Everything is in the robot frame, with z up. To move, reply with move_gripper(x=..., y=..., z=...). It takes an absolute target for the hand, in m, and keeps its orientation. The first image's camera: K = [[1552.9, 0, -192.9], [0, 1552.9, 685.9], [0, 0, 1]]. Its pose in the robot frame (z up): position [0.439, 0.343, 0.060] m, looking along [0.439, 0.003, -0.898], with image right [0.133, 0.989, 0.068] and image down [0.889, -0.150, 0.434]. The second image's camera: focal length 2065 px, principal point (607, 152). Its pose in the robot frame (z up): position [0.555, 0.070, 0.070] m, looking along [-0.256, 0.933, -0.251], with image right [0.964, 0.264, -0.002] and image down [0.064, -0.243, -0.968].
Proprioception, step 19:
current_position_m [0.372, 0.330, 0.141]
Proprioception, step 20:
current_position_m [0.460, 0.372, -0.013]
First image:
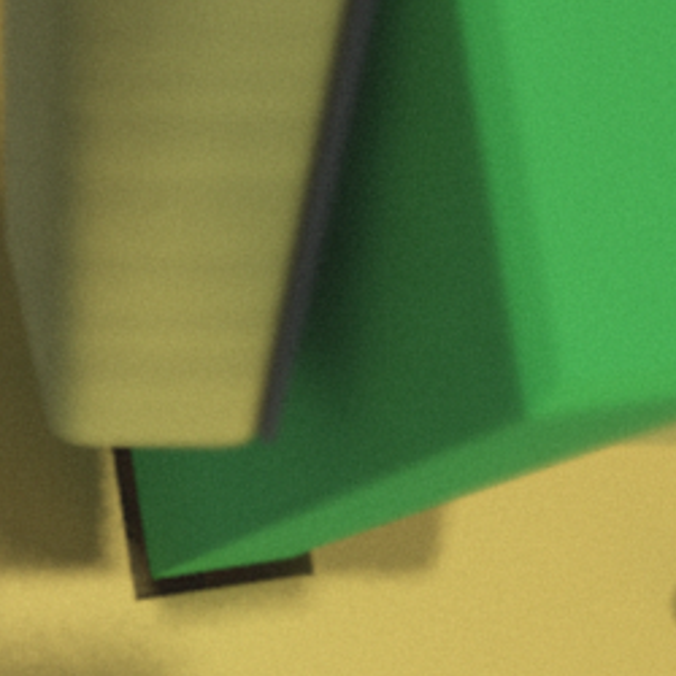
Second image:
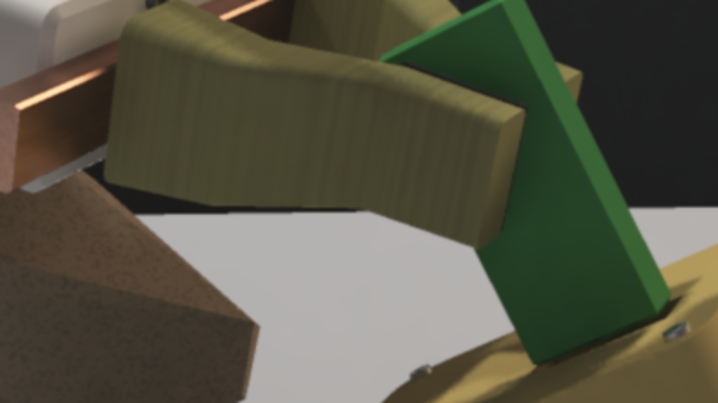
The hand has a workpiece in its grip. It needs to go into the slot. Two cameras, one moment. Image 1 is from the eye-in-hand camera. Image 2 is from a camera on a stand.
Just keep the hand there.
move_gripper(x=0.460, y=0.372, z=-0.013)
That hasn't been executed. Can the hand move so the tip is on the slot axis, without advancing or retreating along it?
move_gripper(x=0.460, y=0.372, z=-0.013)
